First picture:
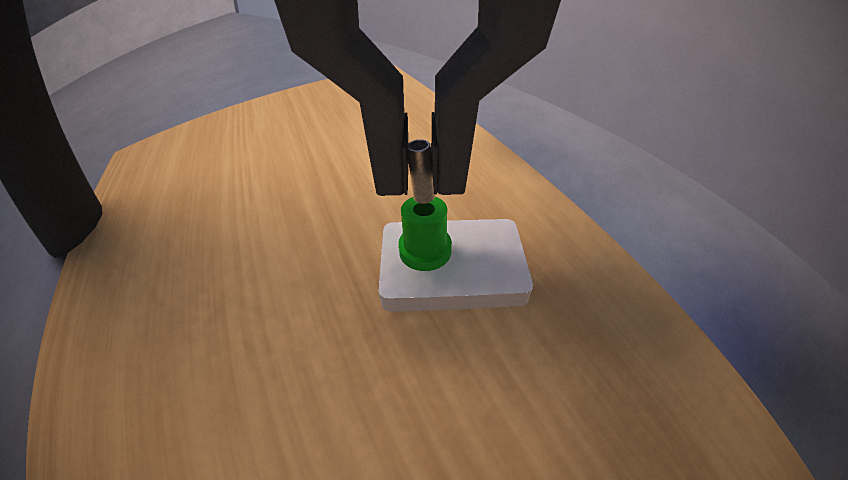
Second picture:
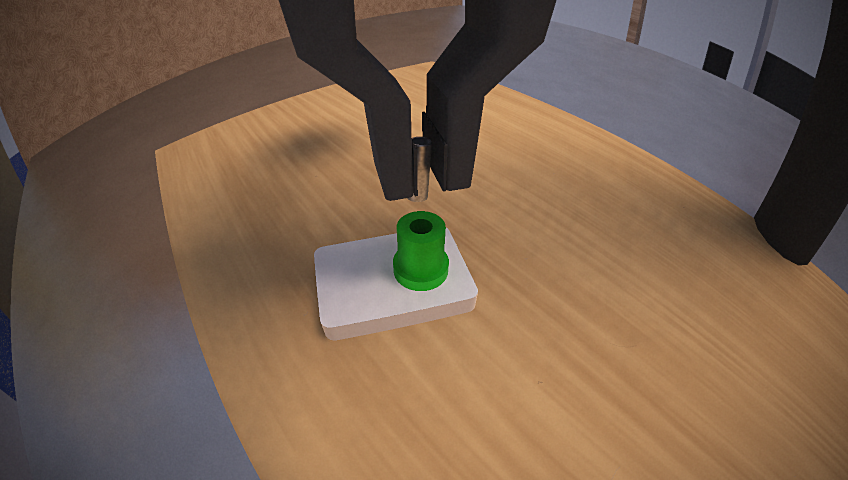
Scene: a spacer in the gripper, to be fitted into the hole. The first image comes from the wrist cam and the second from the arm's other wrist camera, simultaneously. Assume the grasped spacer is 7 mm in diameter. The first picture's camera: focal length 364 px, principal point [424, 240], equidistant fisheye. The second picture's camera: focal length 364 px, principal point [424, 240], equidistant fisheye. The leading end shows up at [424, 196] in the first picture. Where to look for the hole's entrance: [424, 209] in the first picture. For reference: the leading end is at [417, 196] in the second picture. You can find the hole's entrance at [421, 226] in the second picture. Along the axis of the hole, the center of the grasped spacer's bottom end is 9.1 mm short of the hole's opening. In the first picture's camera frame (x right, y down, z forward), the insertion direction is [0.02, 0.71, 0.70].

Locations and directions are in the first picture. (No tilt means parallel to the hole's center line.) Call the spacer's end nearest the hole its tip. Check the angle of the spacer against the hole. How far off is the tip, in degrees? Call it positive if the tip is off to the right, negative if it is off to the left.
+4°

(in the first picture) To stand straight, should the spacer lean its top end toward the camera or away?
away

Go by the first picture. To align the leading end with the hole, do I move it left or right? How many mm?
0.2 mm left

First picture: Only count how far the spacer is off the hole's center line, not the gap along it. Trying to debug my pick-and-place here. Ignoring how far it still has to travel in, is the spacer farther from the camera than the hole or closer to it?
Closer

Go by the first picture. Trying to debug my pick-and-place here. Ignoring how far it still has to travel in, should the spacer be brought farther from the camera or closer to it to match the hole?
Farther
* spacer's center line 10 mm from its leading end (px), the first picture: [421, 171]
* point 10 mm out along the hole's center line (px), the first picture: [423, 185]
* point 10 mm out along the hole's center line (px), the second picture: [421, 202]
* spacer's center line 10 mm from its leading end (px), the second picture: [418, 169]
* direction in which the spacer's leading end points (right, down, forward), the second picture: [-0.06, 0.77, 0.64]
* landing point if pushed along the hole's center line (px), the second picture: [417, 217]
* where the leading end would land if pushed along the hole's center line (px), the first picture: [424, 217]

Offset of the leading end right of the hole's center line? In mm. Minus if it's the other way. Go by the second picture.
-1.4

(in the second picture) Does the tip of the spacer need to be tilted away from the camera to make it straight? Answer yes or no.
yes
